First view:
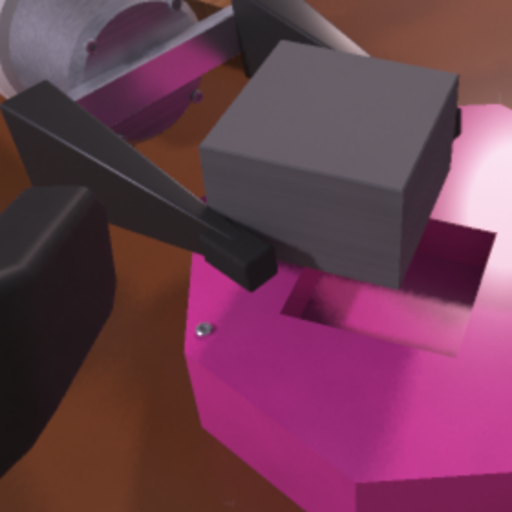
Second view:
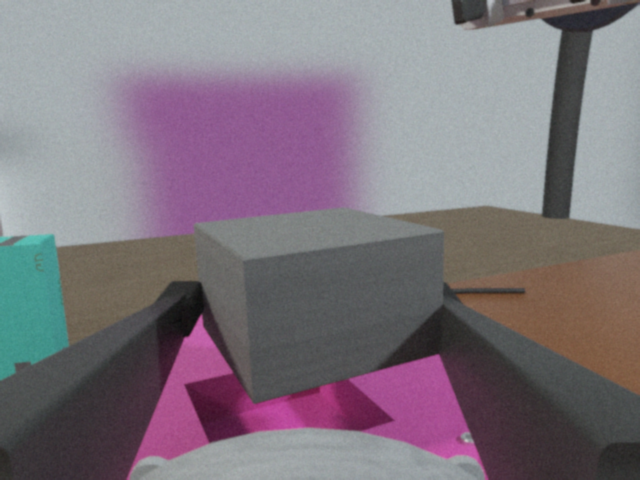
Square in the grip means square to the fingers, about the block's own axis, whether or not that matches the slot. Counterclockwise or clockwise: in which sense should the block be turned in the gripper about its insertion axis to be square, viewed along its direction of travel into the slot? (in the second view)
Clockwise

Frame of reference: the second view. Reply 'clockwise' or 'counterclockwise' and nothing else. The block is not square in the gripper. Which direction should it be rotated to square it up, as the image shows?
clockwise

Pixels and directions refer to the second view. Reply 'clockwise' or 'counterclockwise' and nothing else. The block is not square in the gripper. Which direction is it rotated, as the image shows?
counterclockwise

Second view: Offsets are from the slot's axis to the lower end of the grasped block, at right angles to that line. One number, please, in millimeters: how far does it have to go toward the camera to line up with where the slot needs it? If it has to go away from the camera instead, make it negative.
-13.4 mm

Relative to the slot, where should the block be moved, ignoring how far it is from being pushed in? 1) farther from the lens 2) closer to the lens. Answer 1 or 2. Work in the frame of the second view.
1

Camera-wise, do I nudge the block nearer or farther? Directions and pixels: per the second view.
farther

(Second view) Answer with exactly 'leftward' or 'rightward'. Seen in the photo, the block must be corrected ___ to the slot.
leftward

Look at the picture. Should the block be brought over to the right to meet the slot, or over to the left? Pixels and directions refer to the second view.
left
